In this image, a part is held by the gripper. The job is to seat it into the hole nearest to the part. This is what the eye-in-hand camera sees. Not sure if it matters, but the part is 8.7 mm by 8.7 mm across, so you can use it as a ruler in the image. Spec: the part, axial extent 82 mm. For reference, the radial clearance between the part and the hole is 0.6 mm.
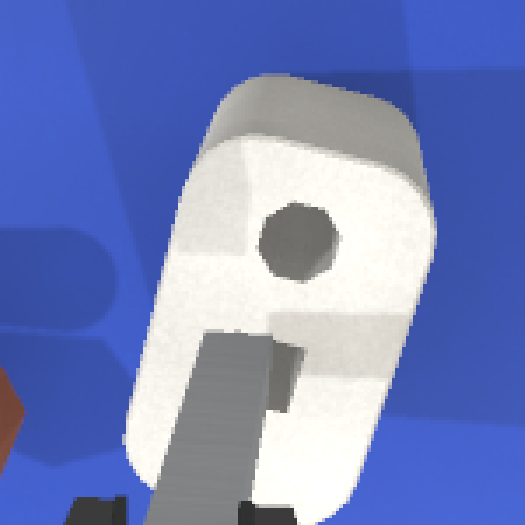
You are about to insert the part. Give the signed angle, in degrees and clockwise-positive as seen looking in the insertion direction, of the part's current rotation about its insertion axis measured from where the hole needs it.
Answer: -11°

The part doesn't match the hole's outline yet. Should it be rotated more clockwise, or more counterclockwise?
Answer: It should be rotated more clockwise.

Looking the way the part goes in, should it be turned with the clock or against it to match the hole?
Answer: With it

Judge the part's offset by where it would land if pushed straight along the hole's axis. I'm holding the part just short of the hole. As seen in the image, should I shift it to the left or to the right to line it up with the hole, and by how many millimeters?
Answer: To the right, 3.4 mm

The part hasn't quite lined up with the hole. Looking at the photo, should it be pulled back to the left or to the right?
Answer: It should be pulled back to the right.

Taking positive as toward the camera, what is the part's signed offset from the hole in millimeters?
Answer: +3.9 mm
